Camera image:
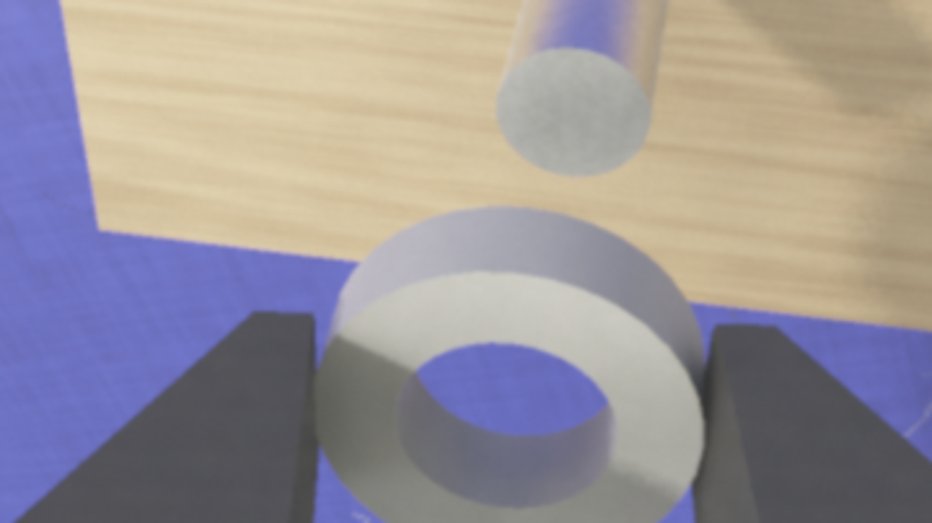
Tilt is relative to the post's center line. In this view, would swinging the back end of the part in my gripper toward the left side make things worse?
No

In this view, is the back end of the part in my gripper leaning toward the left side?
No

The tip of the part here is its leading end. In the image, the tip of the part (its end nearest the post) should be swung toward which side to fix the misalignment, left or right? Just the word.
right

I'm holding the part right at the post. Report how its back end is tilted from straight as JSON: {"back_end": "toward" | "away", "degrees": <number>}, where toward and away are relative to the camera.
{"back_end": "toward", "degrees": 3}

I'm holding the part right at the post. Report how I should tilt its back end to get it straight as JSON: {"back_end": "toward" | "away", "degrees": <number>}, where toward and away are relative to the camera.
{"back_end": "away", "degrees": 3}

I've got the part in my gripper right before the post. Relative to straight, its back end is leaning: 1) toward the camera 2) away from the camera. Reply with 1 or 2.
1

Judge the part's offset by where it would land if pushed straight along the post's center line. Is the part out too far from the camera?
Yes

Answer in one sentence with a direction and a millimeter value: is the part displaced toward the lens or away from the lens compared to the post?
It is displaced 4.8 mm away from the lens.
